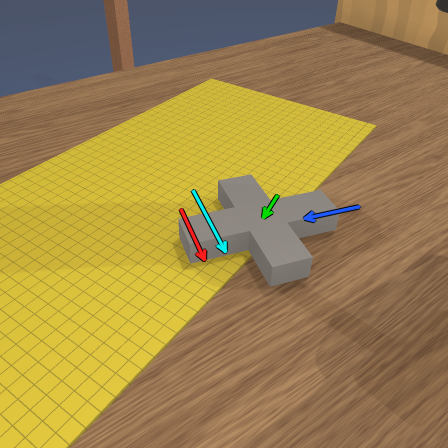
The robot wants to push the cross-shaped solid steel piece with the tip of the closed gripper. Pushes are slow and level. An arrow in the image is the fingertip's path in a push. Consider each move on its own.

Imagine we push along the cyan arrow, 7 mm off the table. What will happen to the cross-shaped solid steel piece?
It slides, and turns counterclockwise by about 30° (seen from above).

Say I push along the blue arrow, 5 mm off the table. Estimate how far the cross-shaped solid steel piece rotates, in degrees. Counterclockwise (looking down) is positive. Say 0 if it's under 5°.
0
